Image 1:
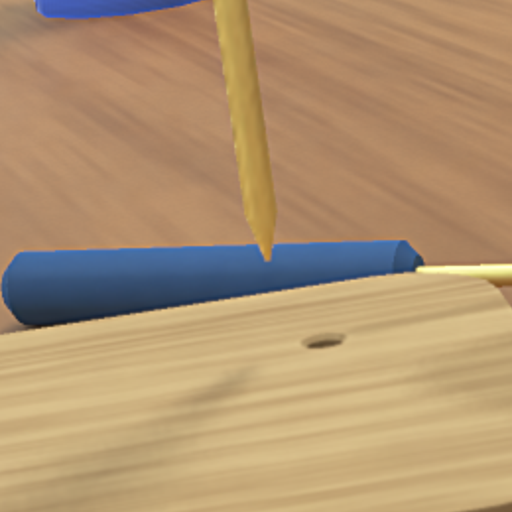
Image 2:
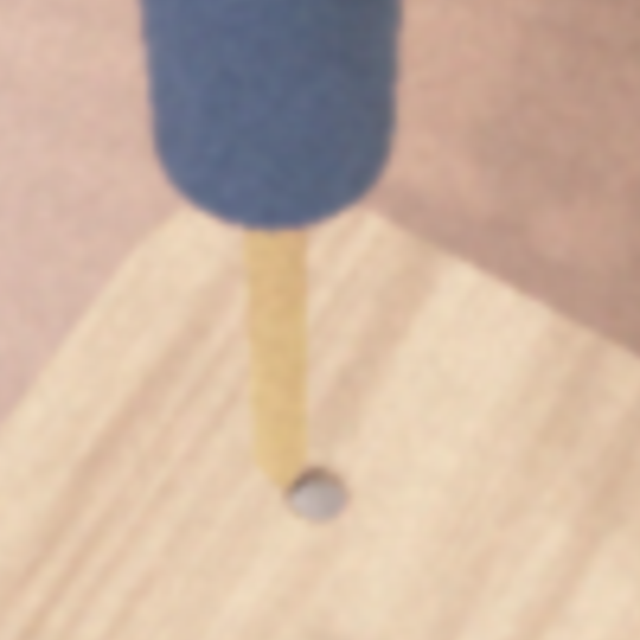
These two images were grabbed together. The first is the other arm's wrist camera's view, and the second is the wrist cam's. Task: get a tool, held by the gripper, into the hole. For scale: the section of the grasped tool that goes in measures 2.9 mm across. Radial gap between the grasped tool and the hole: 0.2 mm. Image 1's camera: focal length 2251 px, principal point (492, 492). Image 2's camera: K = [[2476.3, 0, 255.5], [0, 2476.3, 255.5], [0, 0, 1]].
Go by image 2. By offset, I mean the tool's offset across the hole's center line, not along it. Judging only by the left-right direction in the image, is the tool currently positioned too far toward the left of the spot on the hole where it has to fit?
Yes
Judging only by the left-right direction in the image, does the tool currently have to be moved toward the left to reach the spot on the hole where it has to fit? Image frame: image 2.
No
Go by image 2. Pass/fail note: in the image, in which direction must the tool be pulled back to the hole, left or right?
Right
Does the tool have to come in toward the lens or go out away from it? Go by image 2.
out
